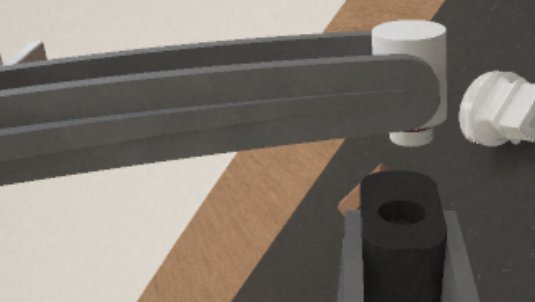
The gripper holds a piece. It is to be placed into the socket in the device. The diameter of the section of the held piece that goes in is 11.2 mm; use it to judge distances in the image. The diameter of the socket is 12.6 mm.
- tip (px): [411, 137]
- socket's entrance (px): [402, 212]
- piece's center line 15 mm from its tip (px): [410, 81]
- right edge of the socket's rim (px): [426, 213]
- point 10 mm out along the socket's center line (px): [403, 177]
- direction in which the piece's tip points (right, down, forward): [0.06, 0.85, 0.52]
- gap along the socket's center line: 18.9 mm
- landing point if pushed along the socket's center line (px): [408, 203]
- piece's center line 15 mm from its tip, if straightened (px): [414, 81]
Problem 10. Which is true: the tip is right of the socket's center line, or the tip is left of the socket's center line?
right
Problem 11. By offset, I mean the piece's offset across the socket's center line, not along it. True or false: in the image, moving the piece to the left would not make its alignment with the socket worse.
True
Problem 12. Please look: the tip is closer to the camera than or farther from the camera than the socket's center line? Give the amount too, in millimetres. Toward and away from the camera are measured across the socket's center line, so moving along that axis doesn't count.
4.9 mm farther
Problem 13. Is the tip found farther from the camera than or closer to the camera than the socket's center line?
farther
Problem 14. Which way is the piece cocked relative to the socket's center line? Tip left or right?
right
